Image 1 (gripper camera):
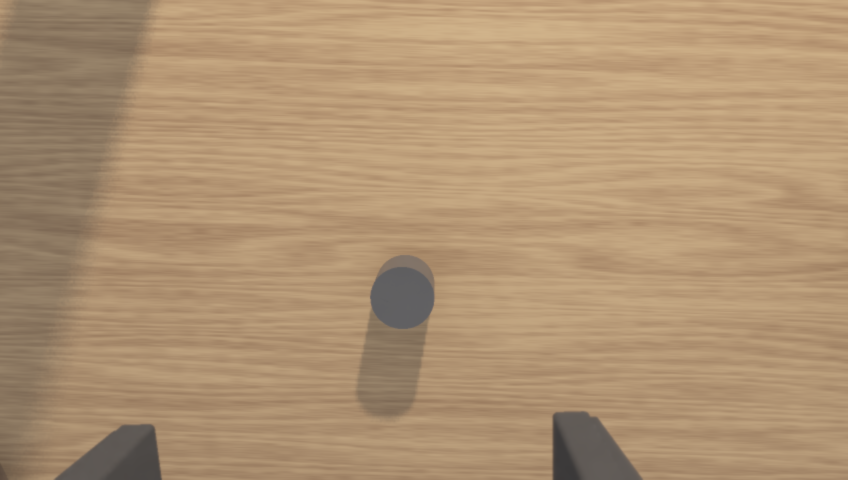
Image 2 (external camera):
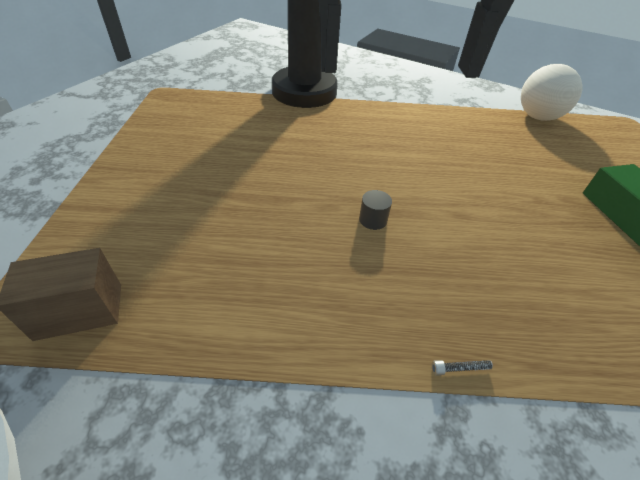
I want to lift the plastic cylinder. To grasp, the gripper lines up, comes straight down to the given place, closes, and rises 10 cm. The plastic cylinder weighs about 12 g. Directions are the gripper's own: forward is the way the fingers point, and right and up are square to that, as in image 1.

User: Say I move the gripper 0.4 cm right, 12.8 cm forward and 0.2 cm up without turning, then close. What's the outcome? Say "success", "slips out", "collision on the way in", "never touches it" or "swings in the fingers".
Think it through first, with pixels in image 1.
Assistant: Open fingertips: (309, 294) and (500, 288)
Their height above the table: 1.1 cm
Way in: clear.
The fingers overlap it by 1.3 cm from their tips.
Width at the pads: 2.5 cm
Once gripped, the pads press on it head-on.
Weight: about 12 g
Center of mass: (403, 290), 0.1 cm horizontally from the middle of where it's gripped
The pads can hold that.
Answer: success
